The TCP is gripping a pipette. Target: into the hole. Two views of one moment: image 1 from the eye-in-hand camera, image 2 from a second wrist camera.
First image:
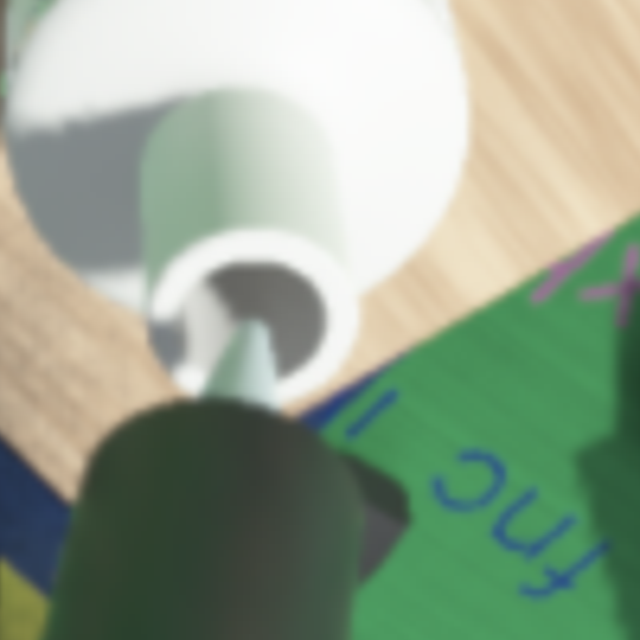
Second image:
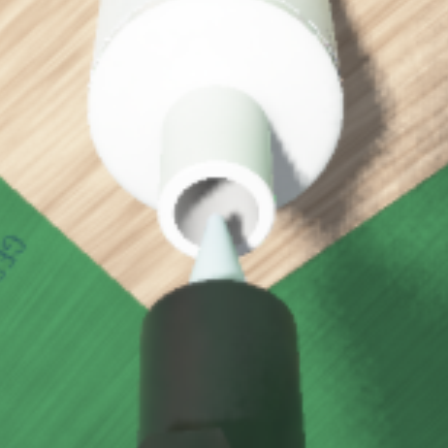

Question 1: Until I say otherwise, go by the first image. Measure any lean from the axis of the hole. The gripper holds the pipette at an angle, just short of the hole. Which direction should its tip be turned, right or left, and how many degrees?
Left, 8 degrees
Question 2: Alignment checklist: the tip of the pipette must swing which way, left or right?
left
